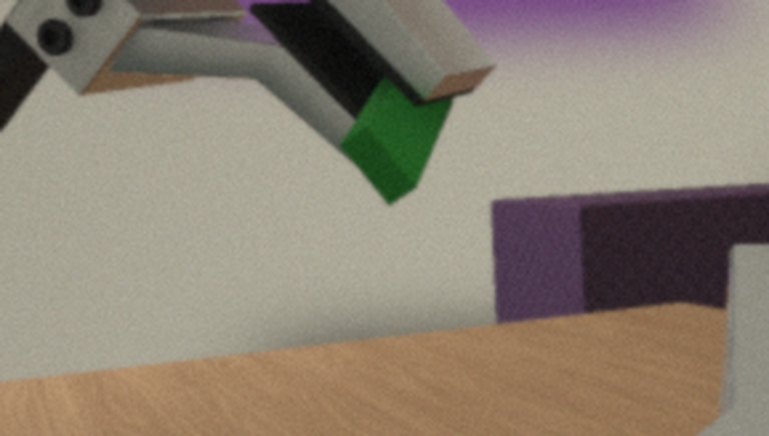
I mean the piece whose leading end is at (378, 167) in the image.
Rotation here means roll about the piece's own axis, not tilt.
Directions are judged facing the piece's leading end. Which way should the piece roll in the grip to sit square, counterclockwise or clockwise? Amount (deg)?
13° counterclockwise
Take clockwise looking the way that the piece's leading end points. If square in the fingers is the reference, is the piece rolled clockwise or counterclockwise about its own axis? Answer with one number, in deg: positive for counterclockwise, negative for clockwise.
+13
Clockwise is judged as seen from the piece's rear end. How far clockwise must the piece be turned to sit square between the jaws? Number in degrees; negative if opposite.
+13
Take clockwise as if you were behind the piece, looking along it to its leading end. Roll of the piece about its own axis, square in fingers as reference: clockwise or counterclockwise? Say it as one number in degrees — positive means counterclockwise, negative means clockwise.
+13
